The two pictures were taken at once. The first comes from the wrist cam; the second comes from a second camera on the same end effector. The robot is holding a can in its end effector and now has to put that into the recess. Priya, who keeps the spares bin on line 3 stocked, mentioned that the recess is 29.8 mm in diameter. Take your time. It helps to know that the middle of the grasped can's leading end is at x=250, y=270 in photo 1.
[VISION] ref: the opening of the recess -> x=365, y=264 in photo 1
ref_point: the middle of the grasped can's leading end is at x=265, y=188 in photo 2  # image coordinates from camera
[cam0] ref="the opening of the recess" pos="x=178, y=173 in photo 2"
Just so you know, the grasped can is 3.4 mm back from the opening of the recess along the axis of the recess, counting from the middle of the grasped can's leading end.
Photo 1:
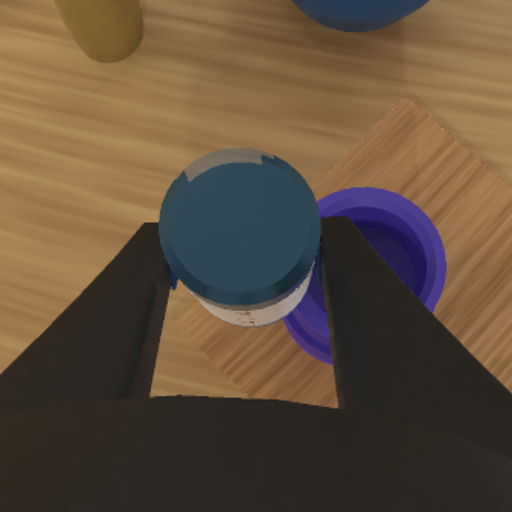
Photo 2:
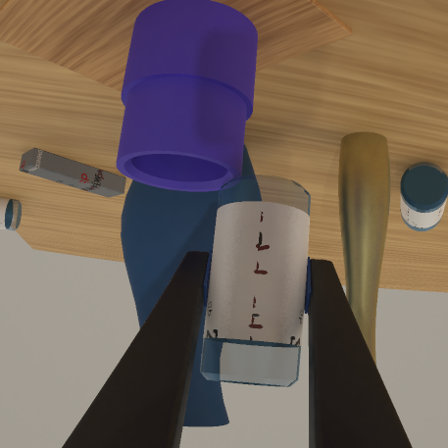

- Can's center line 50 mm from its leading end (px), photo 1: x=240, y=230
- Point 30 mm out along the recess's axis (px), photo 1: x=377, y=236
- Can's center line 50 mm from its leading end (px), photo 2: x=250, y=358
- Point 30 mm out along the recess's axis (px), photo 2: x=167, y=270
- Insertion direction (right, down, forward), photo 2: [0.08, -0.95, 0.30]
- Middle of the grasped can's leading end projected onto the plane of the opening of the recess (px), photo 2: x=266, y=178
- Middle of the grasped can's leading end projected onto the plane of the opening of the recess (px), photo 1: x=251, y=273
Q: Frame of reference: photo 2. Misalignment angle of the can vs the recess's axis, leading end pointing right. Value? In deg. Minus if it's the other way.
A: 1
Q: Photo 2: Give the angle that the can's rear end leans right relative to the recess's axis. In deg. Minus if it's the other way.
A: -1
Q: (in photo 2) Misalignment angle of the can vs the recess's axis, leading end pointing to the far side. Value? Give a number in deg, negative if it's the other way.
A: 3
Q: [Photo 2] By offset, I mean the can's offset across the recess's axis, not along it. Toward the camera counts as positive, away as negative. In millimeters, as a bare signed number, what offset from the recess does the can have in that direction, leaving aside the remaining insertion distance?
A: 3
